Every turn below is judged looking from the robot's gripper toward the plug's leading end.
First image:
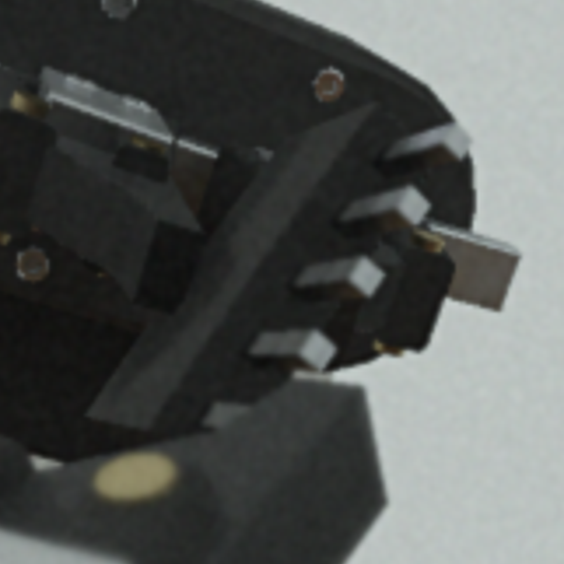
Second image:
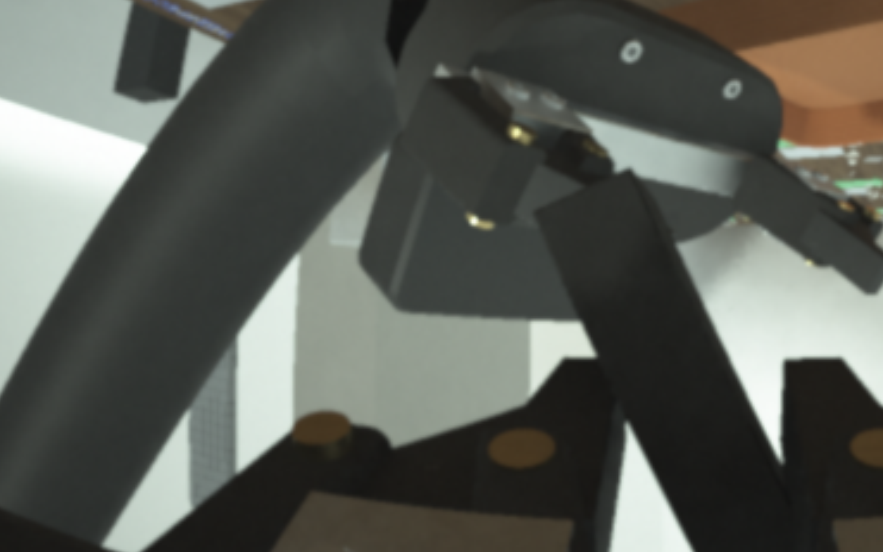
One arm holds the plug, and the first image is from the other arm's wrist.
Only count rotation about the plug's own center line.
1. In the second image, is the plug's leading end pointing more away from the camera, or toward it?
away

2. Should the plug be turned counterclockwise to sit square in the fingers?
no
